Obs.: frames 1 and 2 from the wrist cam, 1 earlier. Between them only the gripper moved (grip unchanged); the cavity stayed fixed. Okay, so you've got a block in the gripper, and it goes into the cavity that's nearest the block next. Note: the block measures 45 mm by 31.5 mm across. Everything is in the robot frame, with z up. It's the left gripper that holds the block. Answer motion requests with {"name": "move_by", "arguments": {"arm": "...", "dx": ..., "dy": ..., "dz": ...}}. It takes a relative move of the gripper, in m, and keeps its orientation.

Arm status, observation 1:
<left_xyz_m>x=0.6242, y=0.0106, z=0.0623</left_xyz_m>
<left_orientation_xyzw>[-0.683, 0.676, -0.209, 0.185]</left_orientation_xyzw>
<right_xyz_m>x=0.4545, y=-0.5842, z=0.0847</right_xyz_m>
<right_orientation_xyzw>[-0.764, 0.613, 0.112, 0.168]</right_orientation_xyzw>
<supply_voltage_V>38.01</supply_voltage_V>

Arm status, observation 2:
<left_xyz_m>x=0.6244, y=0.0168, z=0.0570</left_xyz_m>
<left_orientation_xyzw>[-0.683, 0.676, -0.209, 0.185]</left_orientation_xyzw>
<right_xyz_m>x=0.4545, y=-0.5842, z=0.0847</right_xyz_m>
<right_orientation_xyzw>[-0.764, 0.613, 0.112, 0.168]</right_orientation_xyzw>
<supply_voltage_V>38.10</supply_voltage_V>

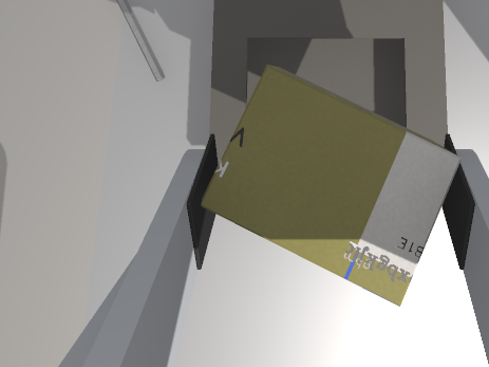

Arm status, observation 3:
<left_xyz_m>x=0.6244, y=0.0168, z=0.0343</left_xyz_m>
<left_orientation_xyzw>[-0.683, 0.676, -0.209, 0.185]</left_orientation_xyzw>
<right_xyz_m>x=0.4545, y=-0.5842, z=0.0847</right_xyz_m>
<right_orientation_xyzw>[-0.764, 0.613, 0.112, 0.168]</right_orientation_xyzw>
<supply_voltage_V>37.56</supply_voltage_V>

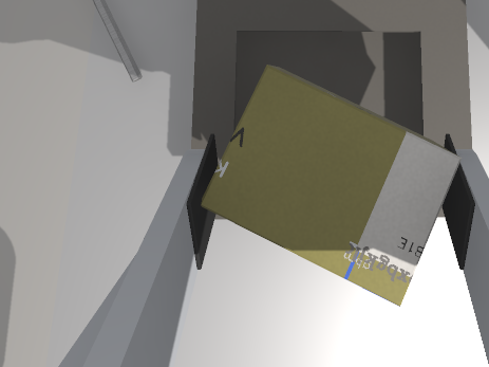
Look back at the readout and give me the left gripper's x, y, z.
x=0.6244, y=0.0168, z=0.0343
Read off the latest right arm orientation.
[-0.764, 0.613, 0.112, 0.168]
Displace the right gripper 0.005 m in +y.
{"name": "move_by", "arguments": {"arm": "right", "dx": 0.0000, "dy": 0.0050, "dz": 0.0000}}
